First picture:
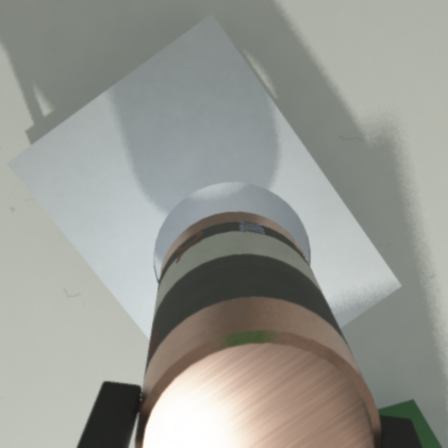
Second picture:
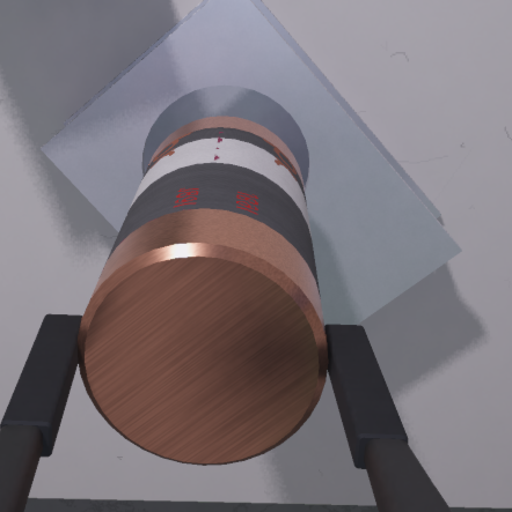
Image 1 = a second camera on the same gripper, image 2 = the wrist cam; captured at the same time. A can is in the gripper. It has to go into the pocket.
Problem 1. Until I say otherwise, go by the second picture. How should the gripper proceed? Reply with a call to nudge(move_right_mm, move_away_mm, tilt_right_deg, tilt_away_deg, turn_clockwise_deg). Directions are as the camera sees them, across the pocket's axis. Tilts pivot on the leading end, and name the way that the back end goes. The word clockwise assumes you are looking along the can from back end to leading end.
nudge(-0.5, 0.4, 0, 0, 0)

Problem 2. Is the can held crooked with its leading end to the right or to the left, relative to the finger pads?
Right
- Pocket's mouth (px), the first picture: [232, 259]
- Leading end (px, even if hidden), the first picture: [234, 282]
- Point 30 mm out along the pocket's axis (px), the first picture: [236, 285]
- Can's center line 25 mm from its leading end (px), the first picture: [238, 308]
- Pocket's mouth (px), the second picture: [225, 167]
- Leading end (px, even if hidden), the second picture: [223, 191]
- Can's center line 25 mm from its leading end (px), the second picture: [219, 219]
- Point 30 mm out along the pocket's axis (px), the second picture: [221, 195]
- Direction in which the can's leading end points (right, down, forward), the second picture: [0.08, -0.29, 0.95]
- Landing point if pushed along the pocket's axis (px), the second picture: [226, 166]
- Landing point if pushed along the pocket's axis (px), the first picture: [231, 259]

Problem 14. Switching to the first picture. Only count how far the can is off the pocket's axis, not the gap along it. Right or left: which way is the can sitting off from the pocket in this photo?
left
